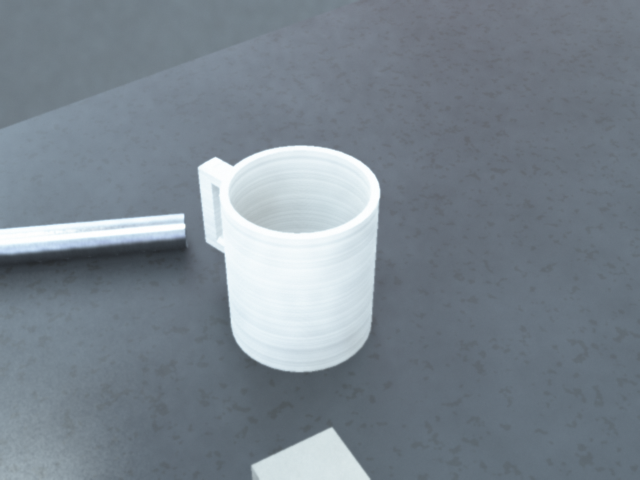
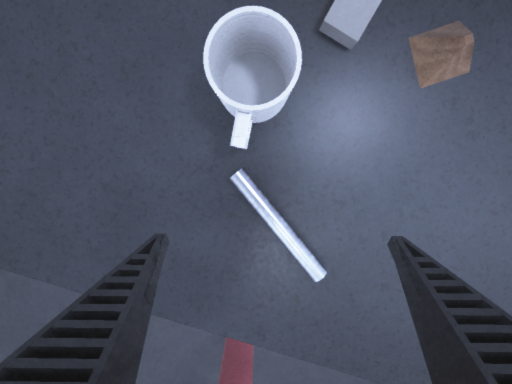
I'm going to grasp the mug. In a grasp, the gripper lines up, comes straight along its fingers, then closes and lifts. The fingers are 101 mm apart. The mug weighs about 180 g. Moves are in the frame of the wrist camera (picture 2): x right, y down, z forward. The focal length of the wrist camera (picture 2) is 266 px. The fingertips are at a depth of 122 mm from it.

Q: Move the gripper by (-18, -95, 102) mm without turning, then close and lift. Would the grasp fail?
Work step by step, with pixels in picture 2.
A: Open fingertips: (186, 103) and (306, 104)
Their height above the table: 53 mm
Way in: clear.
The fingers overlap it by 22 mm from their tips.
Width at the pads: 41 mm
Once gripped, the pads press on it head-on.
Weight: about 180 g
Center of mass: (252, 84)
The pads can hold that.
Answer: No

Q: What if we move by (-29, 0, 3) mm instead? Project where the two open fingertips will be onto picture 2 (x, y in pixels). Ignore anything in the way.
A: (108, 236) and (324, 238)

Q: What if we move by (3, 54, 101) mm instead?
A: (211, 280) and (332, 282)
